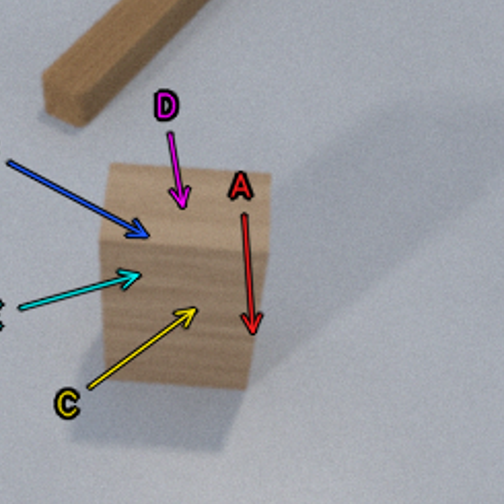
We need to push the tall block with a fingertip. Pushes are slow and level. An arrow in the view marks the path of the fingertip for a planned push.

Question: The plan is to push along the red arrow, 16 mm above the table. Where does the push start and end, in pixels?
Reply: From [244, 215] to [252, 331]

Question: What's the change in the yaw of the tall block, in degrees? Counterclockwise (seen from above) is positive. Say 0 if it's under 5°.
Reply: -38
